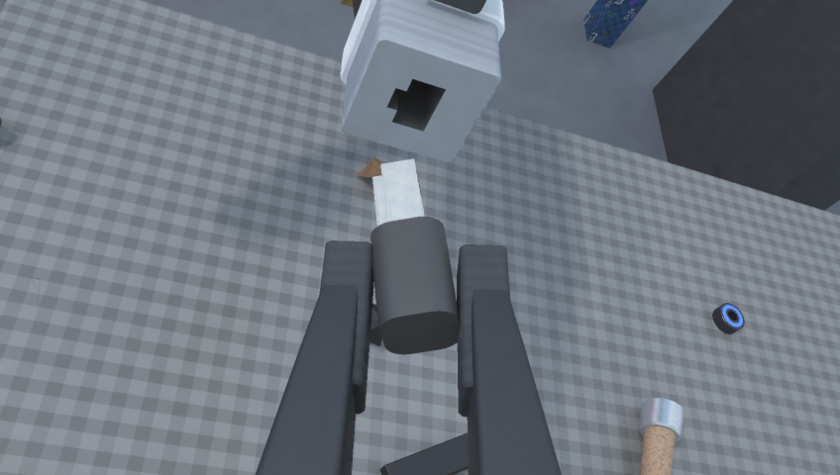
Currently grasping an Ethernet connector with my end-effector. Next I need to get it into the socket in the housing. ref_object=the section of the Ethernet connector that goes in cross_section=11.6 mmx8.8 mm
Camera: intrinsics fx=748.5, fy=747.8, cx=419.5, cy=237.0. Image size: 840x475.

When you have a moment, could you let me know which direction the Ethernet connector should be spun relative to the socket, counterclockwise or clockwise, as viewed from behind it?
Clockwise
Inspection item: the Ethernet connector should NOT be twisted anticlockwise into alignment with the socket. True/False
True
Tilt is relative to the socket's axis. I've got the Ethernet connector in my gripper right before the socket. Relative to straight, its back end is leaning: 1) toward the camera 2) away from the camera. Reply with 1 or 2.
2
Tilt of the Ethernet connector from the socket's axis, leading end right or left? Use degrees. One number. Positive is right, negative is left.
-7
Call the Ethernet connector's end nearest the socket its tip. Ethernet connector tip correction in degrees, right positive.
7
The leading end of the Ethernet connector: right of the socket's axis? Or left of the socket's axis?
Left
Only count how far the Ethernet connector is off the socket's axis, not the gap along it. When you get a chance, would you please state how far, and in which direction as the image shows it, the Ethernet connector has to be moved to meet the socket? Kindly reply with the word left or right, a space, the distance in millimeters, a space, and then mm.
right 2.7 mm
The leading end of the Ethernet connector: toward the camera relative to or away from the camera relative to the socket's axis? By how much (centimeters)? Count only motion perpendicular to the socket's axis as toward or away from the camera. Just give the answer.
Away, 1.16 cm
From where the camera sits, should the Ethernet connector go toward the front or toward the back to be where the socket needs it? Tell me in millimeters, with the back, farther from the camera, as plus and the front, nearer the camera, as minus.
-11.6 mm
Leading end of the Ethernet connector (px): (401,179)
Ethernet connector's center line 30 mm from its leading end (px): (417,307)
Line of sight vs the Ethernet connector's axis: 50°
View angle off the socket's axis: 41°
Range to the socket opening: 14.9 cm
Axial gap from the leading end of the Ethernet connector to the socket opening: 0.91 cm
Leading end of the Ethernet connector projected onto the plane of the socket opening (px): (403,147)
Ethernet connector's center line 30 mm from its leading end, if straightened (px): (395,304)
